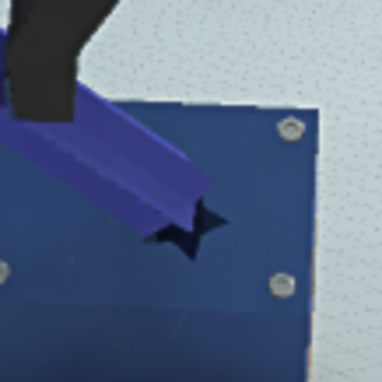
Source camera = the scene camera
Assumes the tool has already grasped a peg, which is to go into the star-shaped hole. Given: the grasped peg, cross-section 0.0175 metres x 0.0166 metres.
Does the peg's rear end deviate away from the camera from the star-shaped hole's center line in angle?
Yes
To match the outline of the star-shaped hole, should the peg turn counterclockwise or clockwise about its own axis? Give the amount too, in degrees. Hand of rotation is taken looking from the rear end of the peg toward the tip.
Clockwise, 10°
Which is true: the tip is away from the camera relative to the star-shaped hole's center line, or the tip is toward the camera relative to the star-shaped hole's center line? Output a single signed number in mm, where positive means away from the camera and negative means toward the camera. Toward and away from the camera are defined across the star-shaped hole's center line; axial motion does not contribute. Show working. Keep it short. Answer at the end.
Tip at [178, 199], star-shaped hole at [181, 219]
Gap along the axis ≈ 13.8 mm
Pushed straight in, it lands at [180, 231]
Its miss has a component of 11.2 px toward the camera
Scale that way ≈ 4.6 px/mm
Offset = 11.2 / 4.6 = 2.4 mm
So: -2.4
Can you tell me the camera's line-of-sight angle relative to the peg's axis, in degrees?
45°
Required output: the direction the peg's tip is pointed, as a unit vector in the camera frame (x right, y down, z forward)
[0.57, 0.33, 0.75]
